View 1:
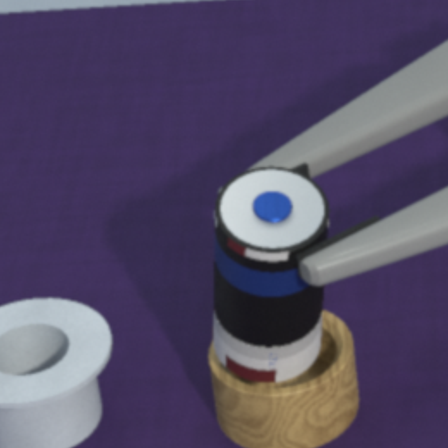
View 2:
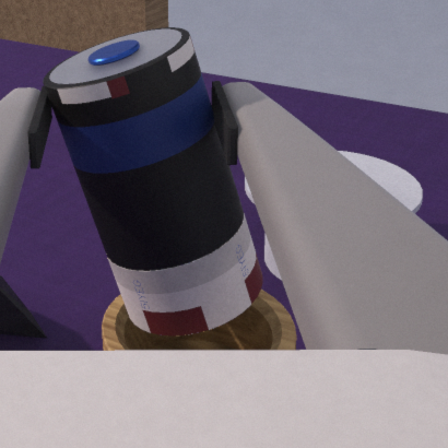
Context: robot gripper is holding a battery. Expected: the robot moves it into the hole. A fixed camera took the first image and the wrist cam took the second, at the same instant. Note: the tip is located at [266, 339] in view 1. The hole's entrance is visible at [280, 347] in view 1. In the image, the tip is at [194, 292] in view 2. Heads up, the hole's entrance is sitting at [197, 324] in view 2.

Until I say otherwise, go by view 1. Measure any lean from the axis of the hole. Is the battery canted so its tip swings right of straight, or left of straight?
Left

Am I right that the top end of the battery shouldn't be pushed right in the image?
Yes

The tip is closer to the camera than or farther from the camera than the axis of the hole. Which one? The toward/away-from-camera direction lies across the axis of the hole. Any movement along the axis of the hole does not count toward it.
closer

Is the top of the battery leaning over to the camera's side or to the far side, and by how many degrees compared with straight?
To the camera's side, 14.5 degrees.

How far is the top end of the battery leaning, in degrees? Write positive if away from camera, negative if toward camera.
-14.5°
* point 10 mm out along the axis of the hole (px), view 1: [277, 322]
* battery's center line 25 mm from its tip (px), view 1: [269, 288]
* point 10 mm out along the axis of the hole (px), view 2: [196, 287]
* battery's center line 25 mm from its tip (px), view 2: [163, 200]
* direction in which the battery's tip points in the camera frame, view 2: [0.32, 0.90, 0.29]
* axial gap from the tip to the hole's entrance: 5.7 mm
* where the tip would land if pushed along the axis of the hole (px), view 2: [194, 312]
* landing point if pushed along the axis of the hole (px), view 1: [268, 354]
